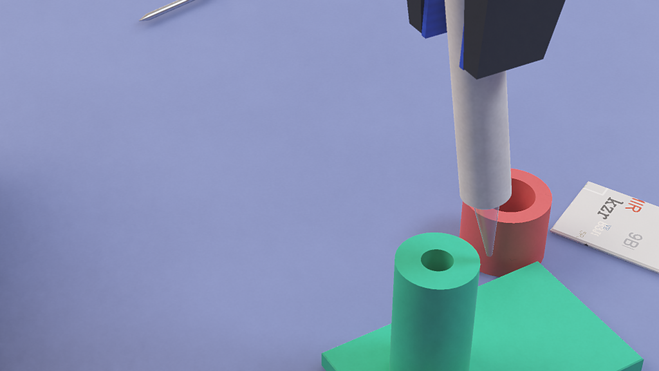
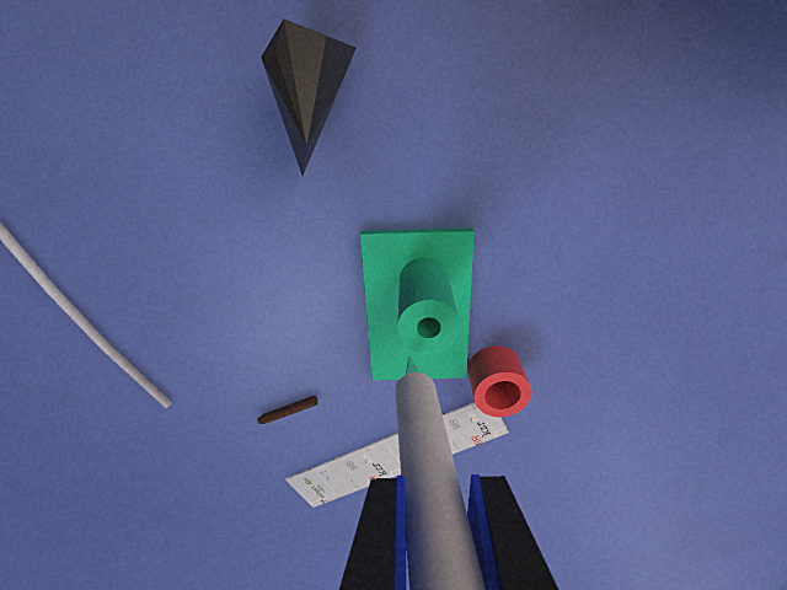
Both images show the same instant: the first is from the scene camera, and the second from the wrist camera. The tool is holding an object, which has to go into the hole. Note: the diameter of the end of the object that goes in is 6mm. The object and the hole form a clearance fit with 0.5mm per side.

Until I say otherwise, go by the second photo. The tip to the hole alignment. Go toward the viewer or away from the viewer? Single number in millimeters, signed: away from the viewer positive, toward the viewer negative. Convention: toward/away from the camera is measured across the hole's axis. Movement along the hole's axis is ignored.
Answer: -9.1

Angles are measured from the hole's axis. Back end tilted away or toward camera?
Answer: toward

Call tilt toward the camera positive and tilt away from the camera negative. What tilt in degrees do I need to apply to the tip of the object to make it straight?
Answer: +6°

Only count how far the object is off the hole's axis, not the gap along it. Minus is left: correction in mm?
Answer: 6.0 mm

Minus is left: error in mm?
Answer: -6.0 mm

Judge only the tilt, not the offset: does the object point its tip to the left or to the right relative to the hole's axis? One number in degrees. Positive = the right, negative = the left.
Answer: -4

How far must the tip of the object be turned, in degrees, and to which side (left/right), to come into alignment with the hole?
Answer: 4 degrees, right
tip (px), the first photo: x=489, y=254
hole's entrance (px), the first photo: x=437, y=260
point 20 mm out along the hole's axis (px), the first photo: x=443, y=186
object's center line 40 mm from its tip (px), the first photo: x=479, y=98
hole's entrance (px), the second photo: x=428, y=327
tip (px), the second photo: x=410, y=358
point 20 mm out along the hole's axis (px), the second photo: x=433, y=369
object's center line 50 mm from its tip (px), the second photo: x=431, y=493
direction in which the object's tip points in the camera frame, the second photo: [-0.09, -0.36, 0.93]
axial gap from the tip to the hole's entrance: 1.7 mm
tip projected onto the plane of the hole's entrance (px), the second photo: x=409, y=354
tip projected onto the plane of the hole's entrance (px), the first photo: x=488, y=260
